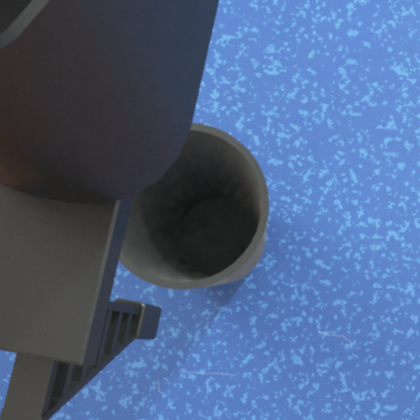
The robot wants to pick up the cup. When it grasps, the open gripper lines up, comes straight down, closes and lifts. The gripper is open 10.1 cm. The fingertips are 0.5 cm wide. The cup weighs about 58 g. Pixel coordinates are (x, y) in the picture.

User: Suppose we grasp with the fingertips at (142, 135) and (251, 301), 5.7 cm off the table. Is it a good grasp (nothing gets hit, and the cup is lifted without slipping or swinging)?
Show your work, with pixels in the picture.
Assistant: Way in: clear.
The fingers overlap it by 2.2 cm from their tips.
Width at the pads: 7.4 cm
Once gripped, the pads press on it head-on.
Weight: about 58 g
Center of mass: (205, 225), 0.3 cm horizontally from the middle of where it's gripped
The pads can hold that.
Answer: Yes
